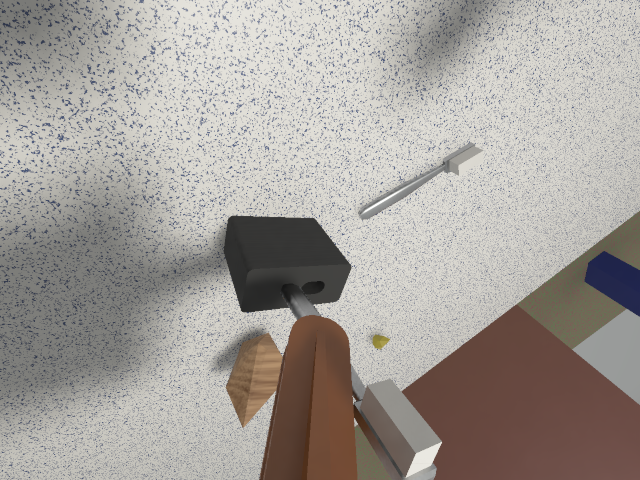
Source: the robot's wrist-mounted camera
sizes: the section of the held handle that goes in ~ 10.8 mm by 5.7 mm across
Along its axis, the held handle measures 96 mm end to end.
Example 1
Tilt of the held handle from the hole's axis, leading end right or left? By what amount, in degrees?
Left, 5°

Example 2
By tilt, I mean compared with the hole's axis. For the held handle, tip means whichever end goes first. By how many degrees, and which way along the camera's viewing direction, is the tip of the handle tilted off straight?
9° away from the camera

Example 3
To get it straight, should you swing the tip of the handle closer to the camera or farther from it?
closer

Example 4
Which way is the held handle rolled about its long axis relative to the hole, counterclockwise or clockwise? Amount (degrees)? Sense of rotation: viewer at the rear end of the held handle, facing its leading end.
0°

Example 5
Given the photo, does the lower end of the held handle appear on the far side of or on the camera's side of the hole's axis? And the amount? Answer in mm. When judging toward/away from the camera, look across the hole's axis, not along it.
Camera's side, 10.7 mm

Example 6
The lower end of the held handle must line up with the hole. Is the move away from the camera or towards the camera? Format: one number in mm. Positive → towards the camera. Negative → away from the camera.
-10.7

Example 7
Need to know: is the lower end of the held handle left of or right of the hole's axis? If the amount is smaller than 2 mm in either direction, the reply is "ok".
Left
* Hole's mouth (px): [312, 287]
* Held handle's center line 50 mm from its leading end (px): [334, 356]
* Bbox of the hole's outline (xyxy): [300, 281, 324, 294]
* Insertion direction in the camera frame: [-0.40, -0.55, 0.73]
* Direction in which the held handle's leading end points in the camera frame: [-0.43, -0.40, 0.81]

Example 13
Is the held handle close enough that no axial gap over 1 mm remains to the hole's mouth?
Yes
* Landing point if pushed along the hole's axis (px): [287, 286]
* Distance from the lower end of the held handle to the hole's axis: 15.4 mm
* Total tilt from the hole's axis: 10°
